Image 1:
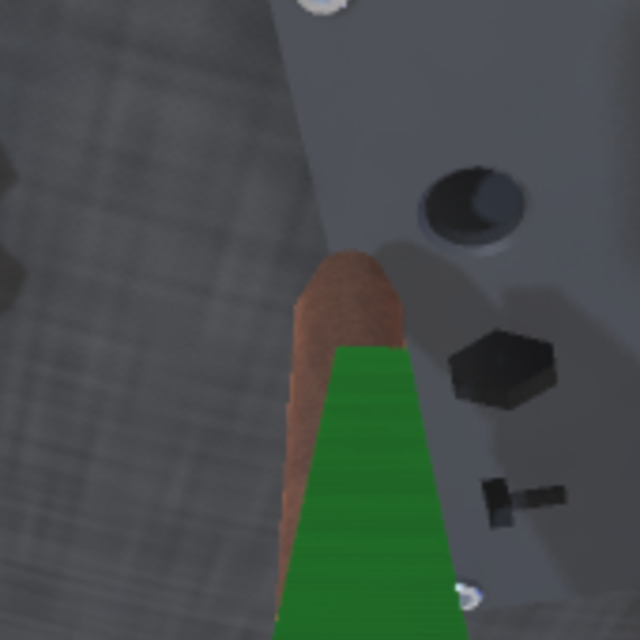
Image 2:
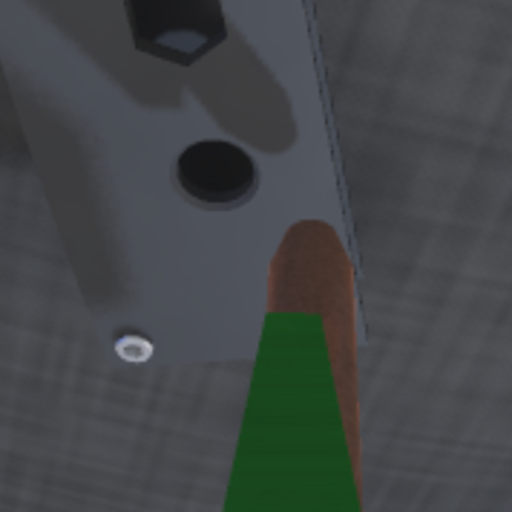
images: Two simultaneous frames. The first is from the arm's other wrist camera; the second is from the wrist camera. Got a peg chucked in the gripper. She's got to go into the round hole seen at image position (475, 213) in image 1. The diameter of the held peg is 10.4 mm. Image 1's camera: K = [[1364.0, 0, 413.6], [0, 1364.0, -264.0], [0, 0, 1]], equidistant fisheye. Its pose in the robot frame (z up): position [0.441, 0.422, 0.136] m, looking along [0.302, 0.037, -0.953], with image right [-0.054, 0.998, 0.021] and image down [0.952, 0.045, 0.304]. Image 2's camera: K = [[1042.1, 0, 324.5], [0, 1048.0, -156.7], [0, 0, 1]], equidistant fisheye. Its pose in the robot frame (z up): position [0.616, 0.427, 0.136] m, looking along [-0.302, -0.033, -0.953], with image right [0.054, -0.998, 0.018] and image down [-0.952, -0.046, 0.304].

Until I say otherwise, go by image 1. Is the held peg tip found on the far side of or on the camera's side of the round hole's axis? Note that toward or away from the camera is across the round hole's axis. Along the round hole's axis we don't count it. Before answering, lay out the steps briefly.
Image 1: tip at (350, 277), round hole at (475, 213)
Image 2: tip at (311, 238), round hole at (214, 175)
Let g be the gap along the axis, d the offset away from image 1's camera, and s the offset to the right in image 1
s ≈ -13.0 mm
In image 1 it looks 5.3 mm out along the axis: 0.61 g + 0.79 d + 0.06 s = 5.3
In image 2 it looks 6.5 mm out along the axis: 0.59 g - 0.79 d + 0.14 s = 6.5
Solving: g = 12.0 mm, d = -1.6 mm
Answer: camera's side
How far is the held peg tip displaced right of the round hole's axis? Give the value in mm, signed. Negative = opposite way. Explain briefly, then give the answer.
Tip at (350, 277), round hole at (475, 213)
Gap along the axis ≈ 12.0 mm
Pushed straight in, it lands at (352, 205)
Its miss has a component of 123.1 px left
Scale that way ≈ 9.44 px/mm
Offset = 123.1 / 9.44 = 13.0 mm
Answer: -13.0
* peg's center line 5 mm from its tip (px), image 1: (349, 308)
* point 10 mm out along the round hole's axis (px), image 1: (481, 272)
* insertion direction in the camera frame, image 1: [-0.02, -0.30, 0.95]
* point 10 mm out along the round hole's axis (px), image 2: (209, 220)
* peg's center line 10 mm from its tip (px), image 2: (310, 293)
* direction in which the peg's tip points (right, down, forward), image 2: [-0.01, -0.35, 0.94]
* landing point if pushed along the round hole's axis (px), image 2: (310, 183)
